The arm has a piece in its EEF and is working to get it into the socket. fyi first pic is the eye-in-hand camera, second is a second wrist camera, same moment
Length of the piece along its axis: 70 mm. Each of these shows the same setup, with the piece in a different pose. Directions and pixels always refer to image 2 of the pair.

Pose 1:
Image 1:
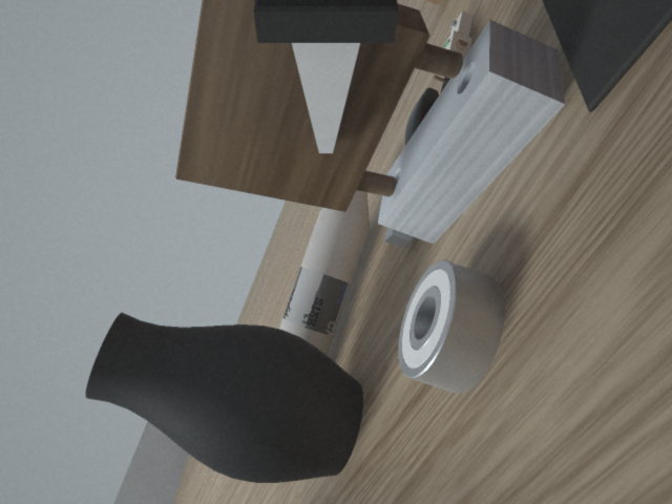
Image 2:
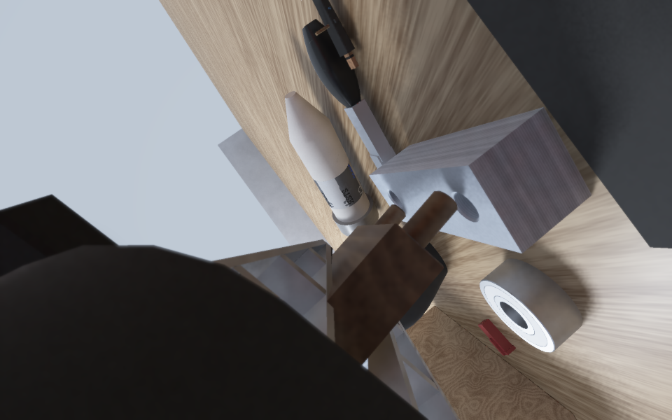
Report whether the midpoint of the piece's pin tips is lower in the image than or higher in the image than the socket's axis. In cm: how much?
0.00 cm
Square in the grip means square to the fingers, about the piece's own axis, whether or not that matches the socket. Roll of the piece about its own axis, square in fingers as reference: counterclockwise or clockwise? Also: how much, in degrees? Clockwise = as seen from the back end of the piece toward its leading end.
Counterclockwise, 11.0°
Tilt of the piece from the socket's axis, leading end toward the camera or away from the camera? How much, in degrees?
Toward, 3.7°
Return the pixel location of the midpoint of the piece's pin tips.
(417, 205)
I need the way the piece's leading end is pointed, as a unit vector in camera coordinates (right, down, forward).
[0.67, -0.74, 0.08]

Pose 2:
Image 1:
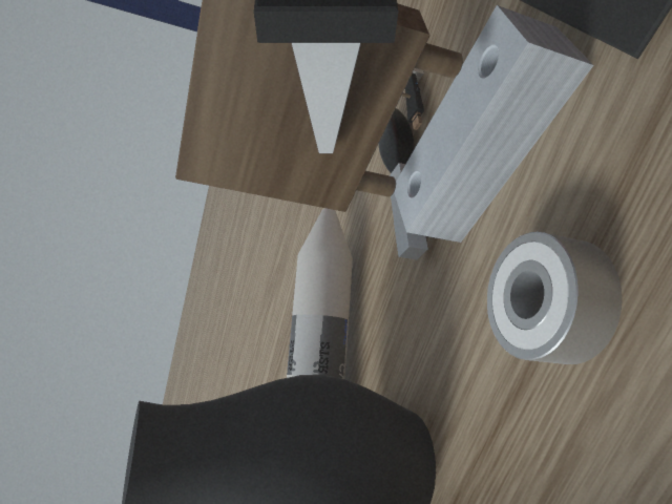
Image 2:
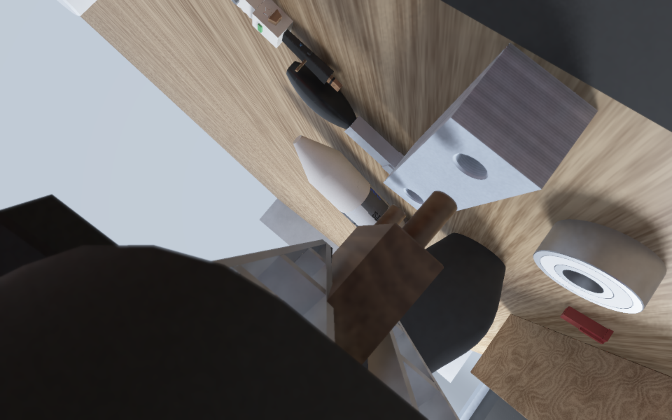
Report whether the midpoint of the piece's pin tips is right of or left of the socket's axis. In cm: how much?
Left, 0.03 cm
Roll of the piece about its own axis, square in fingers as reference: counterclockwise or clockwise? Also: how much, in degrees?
Counterclockwise, 11.1°
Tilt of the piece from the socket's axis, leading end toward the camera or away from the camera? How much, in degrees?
Toward, 1.8°
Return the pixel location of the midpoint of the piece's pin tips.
(418, 205)
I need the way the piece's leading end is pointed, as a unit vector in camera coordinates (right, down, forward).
[0.67, -0.74, 0.08]

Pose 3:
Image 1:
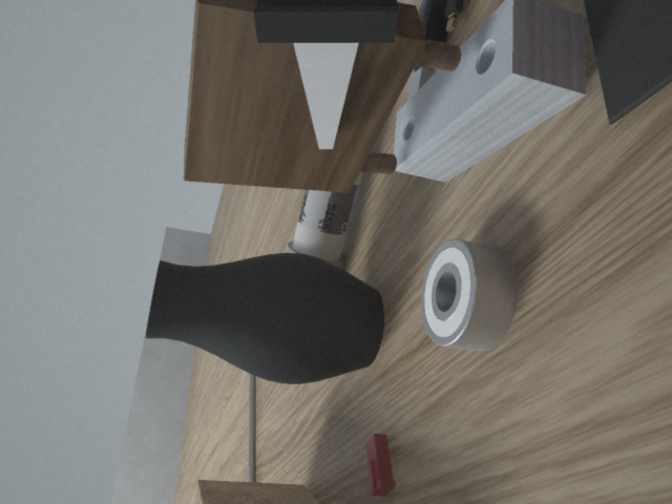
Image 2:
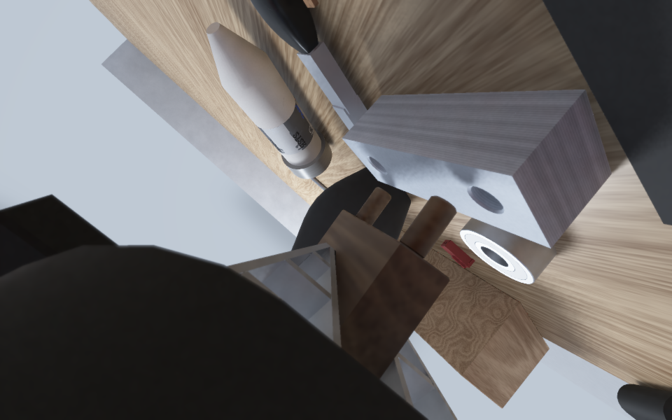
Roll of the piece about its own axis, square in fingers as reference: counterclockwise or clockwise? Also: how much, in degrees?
Clockwise, 0.2°
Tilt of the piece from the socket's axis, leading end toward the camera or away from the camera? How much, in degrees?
Toward, 4.8°
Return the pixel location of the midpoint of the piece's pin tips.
(408, 196)
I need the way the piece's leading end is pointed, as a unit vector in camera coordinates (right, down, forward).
[0.59, -0.81, 0.01]

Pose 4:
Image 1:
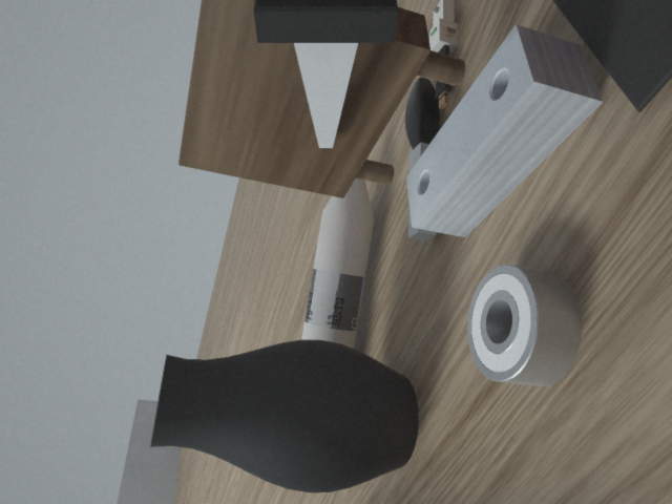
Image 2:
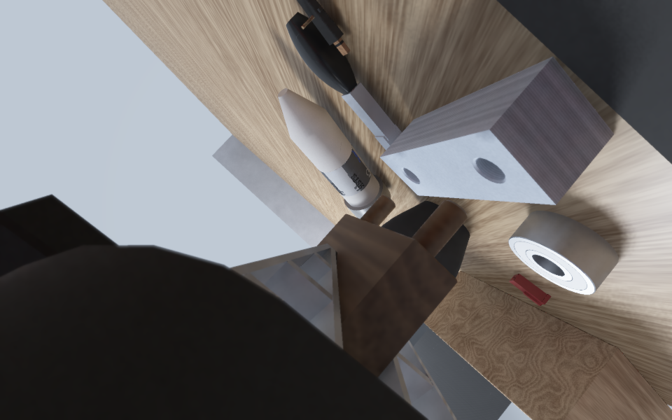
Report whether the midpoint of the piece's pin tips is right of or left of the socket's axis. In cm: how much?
0.00 cm
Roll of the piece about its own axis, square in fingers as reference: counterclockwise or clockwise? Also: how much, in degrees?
0.0°
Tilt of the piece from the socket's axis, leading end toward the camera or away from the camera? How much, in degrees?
0.0°
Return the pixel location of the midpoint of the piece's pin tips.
(415, 203)
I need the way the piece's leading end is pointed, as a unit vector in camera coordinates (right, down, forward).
[0.67, -0.74, 0.08]

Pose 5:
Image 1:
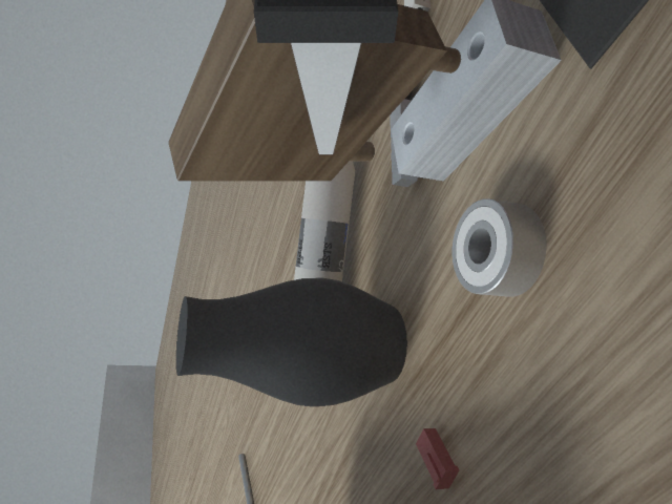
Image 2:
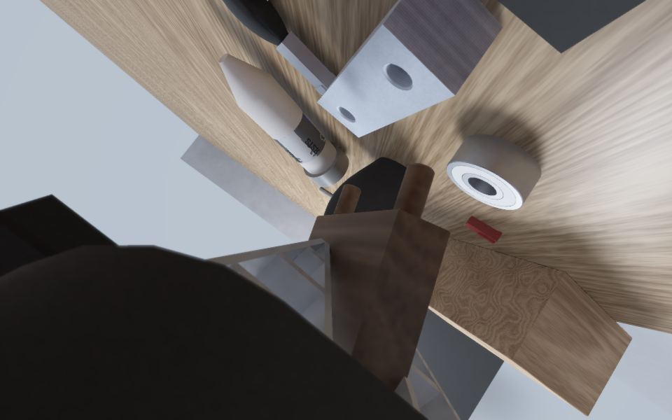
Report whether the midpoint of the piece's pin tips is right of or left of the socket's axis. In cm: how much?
Right, 1.86 cm
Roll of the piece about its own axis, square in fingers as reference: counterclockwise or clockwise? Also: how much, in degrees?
Clockwise, 1.5°
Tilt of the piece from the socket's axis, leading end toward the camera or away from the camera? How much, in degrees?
Away, 3.9°
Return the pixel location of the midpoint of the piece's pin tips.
(380, 179)
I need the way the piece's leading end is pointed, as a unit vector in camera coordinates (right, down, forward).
[0.33, -0.93, 0.16]
